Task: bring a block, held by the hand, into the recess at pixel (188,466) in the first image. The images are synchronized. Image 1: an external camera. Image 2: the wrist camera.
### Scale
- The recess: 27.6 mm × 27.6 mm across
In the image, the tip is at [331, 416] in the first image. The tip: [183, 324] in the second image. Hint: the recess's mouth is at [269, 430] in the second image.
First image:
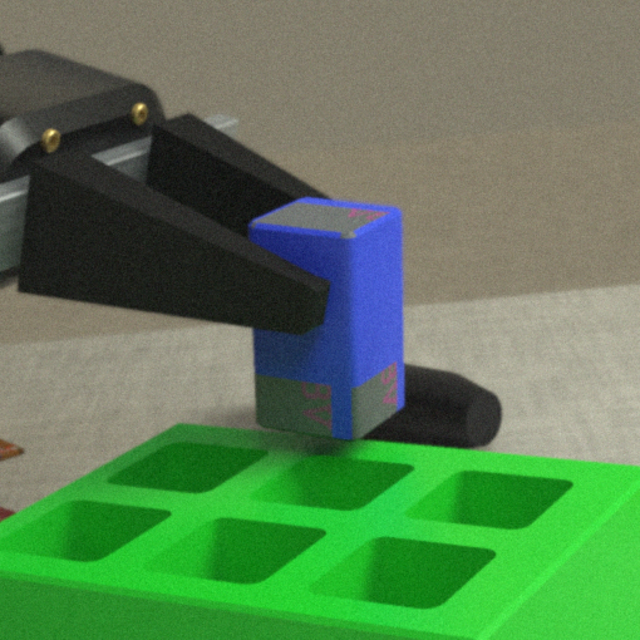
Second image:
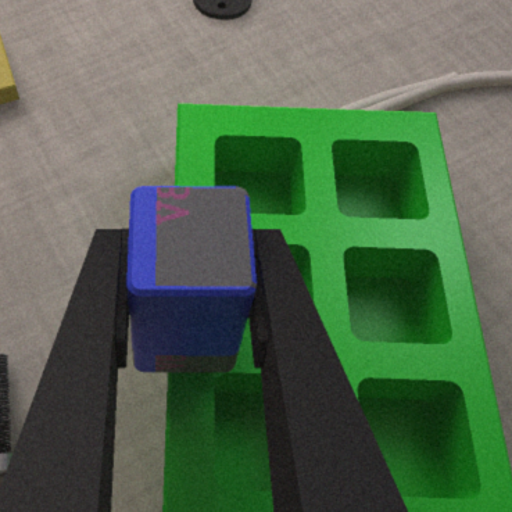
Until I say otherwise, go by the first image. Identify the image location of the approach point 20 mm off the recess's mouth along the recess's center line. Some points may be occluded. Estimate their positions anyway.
[177, 380]

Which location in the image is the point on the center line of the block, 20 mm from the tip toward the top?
[329, 332]

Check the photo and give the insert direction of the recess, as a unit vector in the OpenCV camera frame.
[0.07, 0.96, 0.26]

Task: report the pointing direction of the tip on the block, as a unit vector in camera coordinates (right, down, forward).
[0.00, 0.96, 0.30]

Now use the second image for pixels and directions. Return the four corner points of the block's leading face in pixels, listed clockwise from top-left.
[139, 281], [226, 282], [231, 369], [136, 369]

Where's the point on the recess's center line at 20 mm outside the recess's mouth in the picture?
[281, 414]

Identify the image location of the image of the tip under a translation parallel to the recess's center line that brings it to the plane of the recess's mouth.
[183, 330]

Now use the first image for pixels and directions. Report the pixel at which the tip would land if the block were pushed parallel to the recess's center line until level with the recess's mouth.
[333, 441]

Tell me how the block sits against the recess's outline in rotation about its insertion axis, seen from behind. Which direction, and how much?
Counterclockwise, 2 degrees

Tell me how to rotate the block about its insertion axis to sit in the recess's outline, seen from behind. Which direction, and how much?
Clockwise, 2 degrees

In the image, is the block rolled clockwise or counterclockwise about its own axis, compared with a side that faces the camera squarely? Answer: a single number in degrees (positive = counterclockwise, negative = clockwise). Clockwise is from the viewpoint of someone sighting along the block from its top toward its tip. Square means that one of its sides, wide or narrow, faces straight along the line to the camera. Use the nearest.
-29

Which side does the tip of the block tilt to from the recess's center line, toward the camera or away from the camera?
Away

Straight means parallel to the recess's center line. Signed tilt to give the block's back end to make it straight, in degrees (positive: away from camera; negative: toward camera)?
+3°

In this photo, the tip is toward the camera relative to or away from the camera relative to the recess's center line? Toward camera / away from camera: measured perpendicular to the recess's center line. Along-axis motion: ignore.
Away

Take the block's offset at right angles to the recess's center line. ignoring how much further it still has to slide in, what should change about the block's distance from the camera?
make it closer

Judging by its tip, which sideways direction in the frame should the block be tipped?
Right
